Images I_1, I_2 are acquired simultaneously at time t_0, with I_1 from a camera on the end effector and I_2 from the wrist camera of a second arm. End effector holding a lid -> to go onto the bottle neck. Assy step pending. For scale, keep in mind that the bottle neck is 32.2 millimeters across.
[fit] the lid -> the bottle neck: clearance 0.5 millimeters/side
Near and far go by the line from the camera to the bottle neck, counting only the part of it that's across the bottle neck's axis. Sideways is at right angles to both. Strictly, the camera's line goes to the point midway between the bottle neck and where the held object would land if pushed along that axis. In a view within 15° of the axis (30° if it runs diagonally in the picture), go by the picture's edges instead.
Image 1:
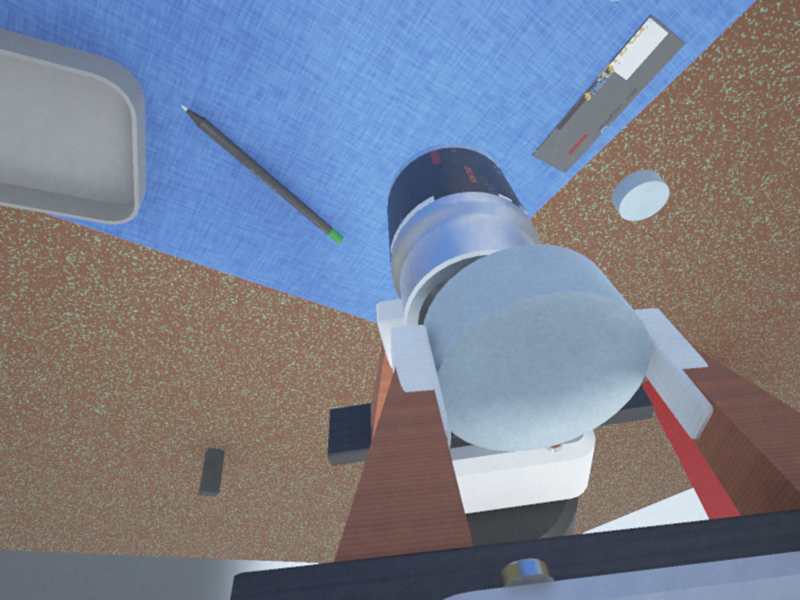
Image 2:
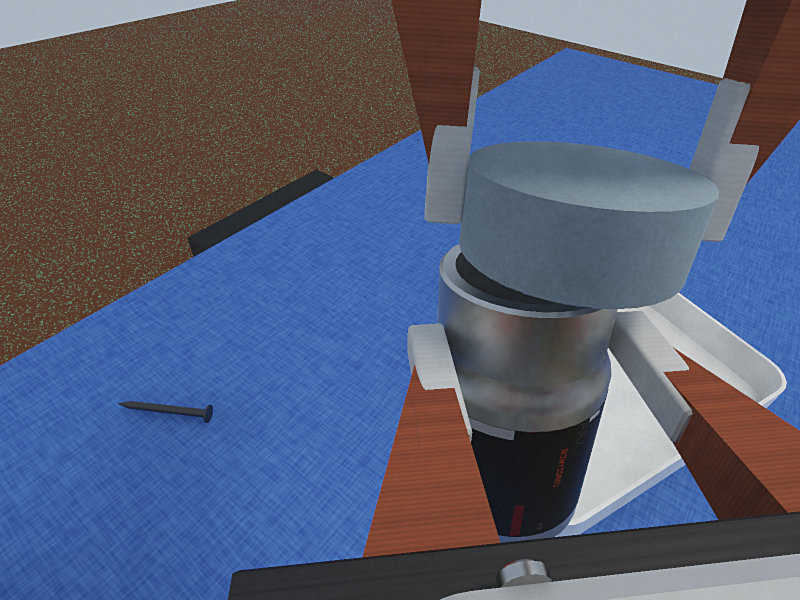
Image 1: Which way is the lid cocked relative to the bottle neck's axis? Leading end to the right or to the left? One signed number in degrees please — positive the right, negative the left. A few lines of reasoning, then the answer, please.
Leading end at (516, 327)
10 mm back along its center line: (533, 362)
If it were straight, that would be at (530, 362)
The difference has a component of 2.9 px to the right
At about 5.61 px/mm, that's 2.9 / 5.61 = 0.5 mm
Its back end leans asin(0.5 / 10) = 3° that way, so its leading end points to the left
Answer: -3
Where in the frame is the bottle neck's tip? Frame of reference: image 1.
(482, 320)
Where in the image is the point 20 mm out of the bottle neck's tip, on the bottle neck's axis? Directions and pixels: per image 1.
(504, 393)
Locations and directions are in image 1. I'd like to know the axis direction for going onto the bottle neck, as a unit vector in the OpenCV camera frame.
[-0.06, -0.58, 0.81]
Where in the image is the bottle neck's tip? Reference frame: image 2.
(528, 266)
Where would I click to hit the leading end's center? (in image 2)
(566, 252)
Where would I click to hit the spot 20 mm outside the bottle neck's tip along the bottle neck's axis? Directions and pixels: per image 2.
(544, 155)
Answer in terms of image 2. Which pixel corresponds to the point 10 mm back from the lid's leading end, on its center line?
(579, 198)
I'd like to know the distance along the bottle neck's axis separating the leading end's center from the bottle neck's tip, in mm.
2.8 mm
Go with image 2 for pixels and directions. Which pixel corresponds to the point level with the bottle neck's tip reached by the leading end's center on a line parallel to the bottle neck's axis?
(563, 267)
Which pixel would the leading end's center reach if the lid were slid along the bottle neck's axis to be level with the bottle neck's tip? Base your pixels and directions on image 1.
(513, 318)
